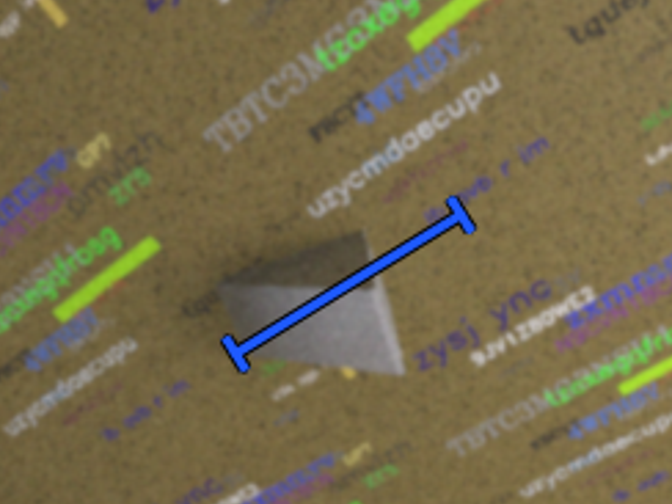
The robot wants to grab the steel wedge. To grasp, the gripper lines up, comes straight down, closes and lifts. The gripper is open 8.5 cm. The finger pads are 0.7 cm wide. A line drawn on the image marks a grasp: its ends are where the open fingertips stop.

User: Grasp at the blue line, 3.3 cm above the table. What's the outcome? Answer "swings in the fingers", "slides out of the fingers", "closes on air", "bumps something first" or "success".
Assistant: swings in the fingers
